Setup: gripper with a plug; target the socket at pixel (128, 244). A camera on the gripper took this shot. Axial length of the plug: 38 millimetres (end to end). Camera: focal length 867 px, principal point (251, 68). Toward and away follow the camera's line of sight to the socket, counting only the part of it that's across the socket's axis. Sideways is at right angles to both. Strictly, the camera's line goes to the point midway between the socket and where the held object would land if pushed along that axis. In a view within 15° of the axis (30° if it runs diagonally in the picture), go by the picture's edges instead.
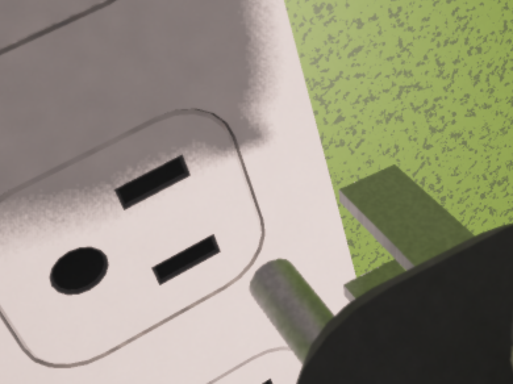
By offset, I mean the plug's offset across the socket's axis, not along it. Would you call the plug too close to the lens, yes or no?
Yes
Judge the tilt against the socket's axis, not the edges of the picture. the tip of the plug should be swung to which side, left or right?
right
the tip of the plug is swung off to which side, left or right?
left
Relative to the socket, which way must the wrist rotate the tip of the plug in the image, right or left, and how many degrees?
Right, 2 degrees
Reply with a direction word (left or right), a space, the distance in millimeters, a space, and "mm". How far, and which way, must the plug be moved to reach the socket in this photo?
left 16 mm
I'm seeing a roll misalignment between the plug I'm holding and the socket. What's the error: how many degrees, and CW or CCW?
9° CW
